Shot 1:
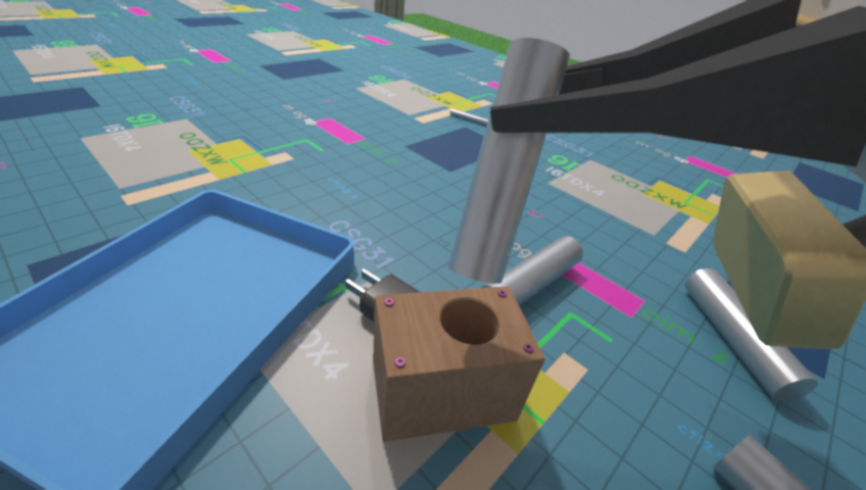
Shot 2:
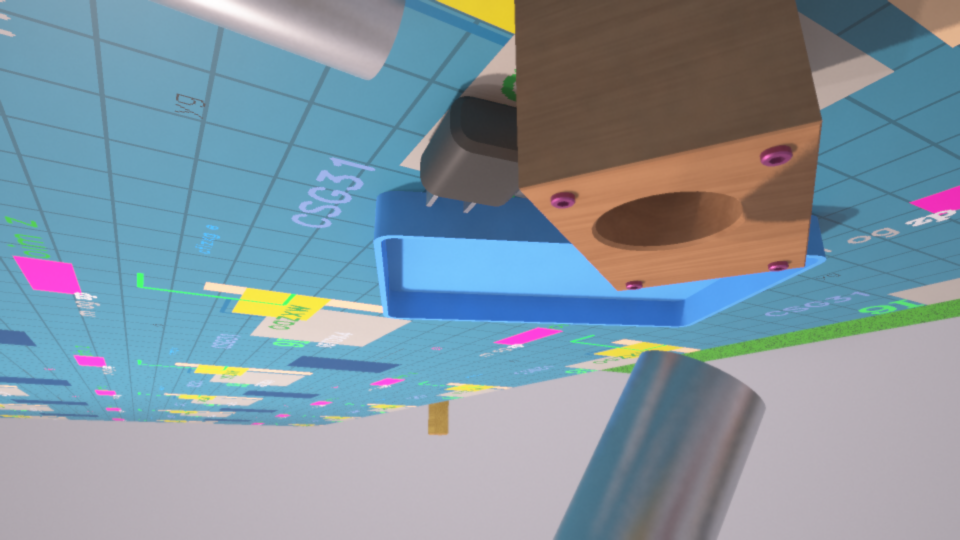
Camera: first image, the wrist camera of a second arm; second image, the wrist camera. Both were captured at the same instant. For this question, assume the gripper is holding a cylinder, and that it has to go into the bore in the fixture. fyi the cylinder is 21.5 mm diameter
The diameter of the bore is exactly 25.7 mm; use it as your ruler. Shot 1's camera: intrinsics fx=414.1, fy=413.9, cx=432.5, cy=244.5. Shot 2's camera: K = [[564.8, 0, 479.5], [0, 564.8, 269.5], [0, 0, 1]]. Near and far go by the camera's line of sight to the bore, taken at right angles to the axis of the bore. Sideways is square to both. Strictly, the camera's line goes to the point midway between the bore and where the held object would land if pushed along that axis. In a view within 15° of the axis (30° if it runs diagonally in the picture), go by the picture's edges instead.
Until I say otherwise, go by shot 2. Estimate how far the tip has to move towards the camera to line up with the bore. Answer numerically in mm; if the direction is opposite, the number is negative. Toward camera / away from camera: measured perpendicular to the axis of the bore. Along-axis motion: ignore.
3
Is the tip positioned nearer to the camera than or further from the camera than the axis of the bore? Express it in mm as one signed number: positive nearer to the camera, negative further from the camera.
-3
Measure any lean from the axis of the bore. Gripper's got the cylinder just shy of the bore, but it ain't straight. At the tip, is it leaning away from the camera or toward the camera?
Away
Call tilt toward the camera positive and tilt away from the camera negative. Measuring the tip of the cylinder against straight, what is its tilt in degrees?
-13°
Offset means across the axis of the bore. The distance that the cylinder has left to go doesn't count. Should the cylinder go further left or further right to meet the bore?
left
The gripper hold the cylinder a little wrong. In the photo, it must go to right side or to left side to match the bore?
Left side
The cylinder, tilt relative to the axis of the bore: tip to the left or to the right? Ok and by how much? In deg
right, 27 degrees
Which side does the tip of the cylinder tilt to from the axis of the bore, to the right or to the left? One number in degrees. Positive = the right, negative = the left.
27
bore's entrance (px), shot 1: [470, 319]
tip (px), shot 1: [474, 273]
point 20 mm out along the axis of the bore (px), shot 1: [478, 286]
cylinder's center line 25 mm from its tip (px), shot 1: [493, 210]
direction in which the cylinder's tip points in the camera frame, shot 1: [-0.26, 0.95, 0.15]
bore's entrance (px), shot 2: [667, 224]
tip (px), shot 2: [698, 383]
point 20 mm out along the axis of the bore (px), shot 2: [679, 332]
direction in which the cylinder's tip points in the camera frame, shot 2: [0.49, -0.81, 0.32]
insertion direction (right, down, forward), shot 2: [0.00, -0.95, 0.32]
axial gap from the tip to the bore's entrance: 28 mm
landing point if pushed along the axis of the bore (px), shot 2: [679, 230]
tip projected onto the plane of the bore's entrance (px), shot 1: [463, 323]
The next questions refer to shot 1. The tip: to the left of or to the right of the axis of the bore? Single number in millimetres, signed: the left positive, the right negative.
3
